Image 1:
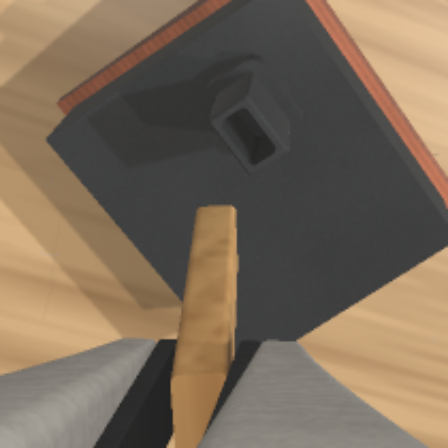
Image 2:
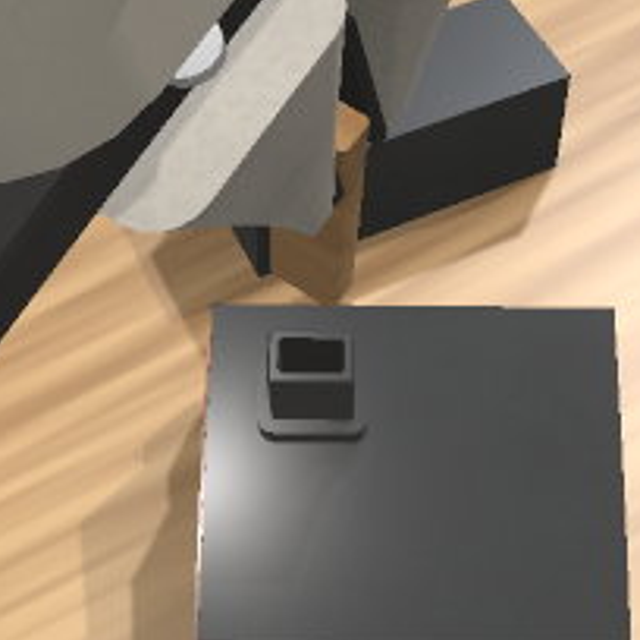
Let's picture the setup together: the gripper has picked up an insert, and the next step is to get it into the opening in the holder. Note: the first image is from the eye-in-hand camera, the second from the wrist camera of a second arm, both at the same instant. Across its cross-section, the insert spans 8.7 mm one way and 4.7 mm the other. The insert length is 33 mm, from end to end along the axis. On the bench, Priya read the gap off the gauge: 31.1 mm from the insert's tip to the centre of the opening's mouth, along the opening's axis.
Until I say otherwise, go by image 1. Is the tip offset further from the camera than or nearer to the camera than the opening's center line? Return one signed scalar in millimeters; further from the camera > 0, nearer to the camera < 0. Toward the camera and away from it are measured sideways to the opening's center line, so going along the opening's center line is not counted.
2.5
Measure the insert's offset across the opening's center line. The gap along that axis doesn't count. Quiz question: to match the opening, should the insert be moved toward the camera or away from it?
Toward it
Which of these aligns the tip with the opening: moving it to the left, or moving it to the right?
Right
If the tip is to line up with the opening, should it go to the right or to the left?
Right
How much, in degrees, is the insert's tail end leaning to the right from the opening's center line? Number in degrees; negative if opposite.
3.6
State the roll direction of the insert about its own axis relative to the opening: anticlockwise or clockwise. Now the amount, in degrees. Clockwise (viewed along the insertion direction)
Clockwise, 33.9°
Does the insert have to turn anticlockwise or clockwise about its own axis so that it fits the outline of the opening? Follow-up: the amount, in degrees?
Anticlockwise, 33.9°
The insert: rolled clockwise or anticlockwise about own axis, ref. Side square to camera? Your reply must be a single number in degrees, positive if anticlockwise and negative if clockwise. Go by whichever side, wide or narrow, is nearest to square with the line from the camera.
7.0
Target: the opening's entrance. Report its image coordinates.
(248, 136)
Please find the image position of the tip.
(217, 238)
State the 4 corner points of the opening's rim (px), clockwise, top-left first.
(218, 123), (244, 105), (278, 150), (252, 167)
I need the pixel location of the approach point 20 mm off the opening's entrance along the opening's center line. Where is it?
(238, 186)
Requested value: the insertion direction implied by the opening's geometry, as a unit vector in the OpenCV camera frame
[-0.07, -0.28, 0.96]
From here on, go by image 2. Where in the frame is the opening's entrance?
(311, 355)
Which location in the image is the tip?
(312, 276)
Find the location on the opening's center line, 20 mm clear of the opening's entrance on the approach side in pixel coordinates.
(307, 294)
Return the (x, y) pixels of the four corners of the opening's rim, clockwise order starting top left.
(277, 337), (345, 338), (344, 374), (276, 373)
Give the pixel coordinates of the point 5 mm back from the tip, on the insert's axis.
(313, 255)
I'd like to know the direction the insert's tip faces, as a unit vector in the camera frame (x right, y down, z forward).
[-0.04, 0.46, 0.89]
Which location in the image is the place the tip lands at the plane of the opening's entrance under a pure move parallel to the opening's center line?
(316, 374)
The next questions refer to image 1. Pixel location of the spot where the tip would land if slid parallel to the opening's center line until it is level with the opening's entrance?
(237, 149)
